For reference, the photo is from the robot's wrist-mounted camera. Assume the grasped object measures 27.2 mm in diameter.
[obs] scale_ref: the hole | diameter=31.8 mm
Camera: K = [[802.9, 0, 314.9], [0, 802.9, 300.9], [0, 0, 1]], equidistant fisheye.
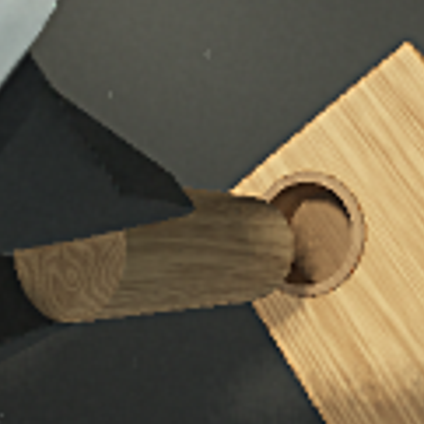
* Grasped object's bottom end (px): (245, 248)
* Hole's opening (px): (303, 233)
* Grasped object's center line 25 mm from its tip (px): (193, 248)
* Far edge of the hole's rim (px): (258, 228)
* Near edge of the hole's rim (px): (352, 238)
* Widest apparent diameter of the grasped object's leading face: 106 px
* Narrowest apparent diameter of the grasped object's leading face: 93 px
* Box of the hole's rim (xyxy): [258, 181, 352, 286]
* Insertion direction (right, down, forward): [0.42, -0.02, 0.91]
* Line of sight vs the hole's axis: 26°
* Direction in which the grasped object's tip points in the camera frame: [0.39, -0.05, 0.92]
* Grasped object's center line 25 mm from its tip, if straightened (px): (191, 244)
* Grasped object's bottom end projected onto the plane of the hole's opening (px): (311, 254)
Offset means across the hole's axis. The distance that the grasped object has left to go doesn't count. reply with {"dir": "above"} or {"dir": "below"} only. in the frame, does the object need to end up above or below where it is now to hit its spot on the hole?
{"dir": "above"}
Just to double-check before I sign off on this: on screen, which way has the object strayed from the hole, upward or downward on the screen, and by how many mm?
Downward, 5.9 mm
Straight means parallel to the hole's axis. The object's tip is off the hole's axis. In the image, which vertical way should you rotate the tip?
Down
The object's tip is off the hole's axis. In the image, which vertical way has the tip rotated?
Up
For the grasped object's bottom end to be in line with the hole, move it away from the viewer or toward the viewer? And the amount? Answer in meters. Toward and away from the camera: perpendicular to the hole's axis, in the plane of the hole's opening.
0.0034 m away
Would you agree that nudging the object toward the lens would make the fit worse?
Yes
